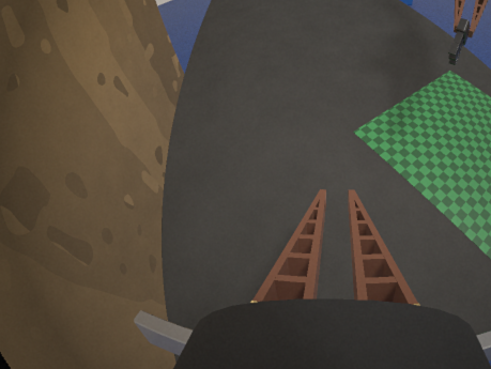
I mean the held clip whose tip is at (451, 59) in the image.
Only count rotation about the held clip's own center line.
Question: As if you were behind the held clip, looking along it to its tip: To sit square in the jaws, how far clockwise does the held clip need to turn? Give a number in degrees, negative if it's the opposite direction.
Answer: -9
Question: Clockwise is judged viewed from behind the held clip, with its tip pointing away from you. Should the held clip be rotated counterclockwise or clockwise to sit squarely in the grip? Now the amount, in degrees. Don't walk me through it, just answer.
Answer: 9° counterclockwise
